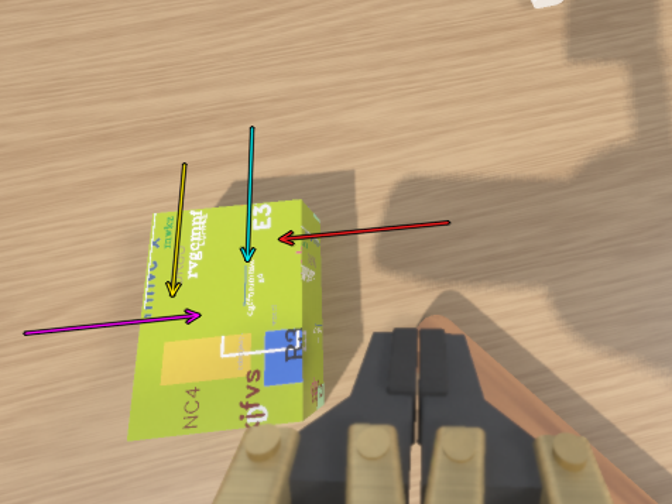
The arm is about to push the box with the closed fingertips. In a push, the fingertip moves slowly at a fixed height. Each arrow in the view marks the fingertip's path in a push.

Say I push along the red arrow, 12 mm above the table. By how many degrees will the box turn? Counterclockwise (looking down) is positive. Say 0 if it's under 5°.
26
